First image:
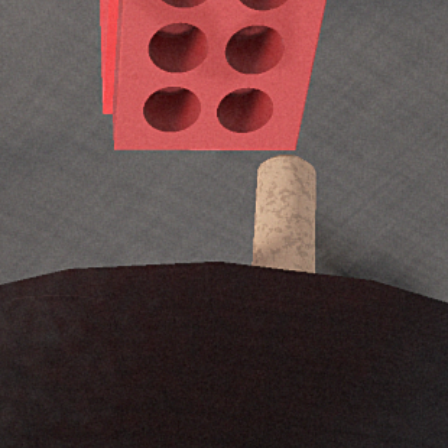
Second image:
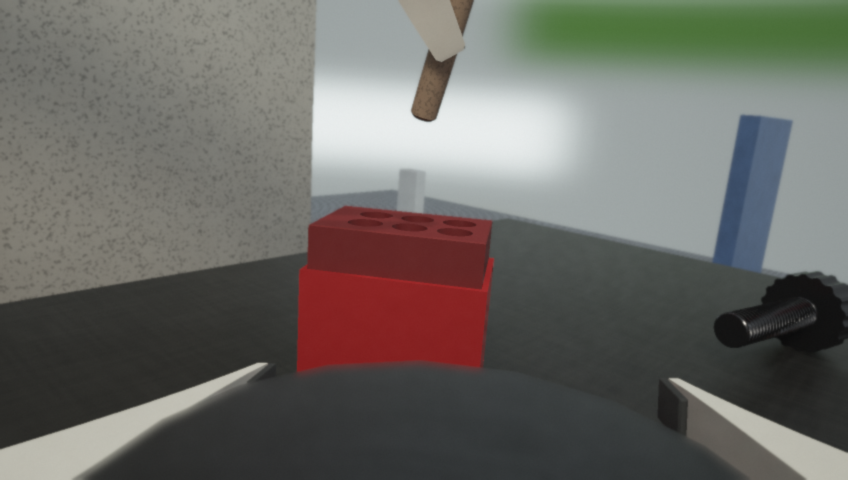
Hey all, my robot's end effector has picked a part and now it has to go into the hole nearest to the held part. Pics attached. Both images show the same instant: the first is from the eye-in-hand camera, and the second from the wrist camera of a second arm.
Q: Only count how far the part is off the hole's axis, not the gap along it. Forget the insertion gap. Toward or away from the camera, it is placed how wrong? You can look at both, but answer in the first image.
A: Too much toward the camera
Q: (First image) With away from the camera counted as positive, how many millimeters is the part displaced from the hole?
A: -0.8 mm
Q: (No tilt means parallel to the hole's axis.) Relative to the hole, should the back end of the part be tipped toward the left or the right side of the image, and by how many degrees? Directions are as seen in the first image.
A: Toward the right side, 14 degrees
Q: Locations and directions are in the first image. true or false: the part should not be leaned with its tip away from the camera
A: false
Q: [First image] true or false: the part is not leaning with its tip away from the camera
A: true
